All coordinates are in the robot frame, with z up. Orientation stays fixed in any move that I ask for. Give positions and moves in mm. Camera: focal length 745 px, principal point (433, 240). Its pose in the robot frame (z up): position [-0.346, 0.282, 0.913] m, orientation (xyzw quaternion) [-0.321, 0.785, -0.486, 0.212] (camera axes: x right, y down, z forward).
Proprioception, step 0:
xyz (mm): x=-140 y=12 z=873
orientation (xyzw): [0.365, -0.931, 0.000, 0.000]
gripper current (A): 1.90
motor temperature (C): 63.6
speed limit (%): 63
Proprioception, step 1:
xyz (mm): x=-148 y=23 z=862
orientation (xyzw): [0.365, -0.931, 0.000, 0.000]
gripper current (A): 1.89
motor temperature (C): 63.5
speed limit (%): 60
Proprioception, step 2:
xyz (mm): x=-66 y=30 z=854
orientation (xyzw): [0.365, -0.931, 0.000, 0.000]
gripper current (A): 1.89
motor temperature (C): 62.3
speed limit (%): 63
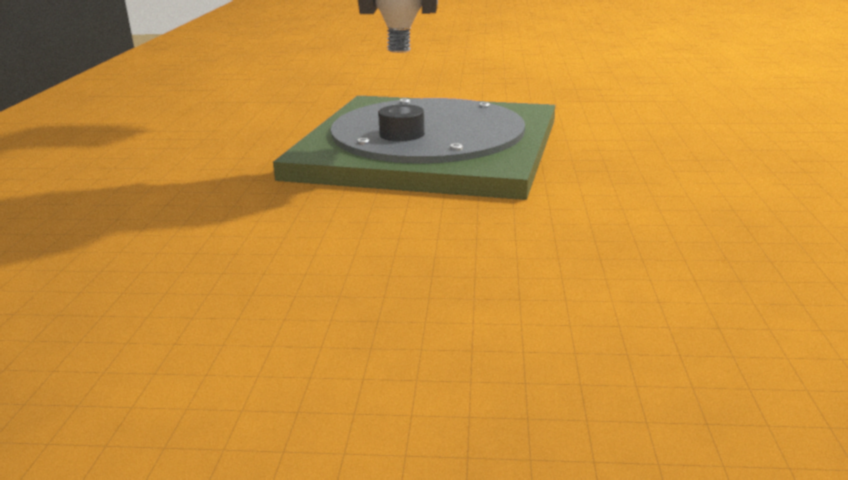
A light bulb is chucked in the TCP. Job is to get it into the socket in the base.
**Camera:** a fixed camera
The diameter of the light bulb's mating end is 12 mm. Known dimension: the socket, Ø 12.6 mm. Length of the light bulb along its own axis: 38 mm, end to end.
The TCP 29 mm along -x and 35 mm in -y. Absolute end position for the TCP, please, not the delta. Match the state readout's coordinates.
x=-95 y=-5 z=854
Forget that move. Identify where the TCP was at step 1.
x=-148 y=23 z=862
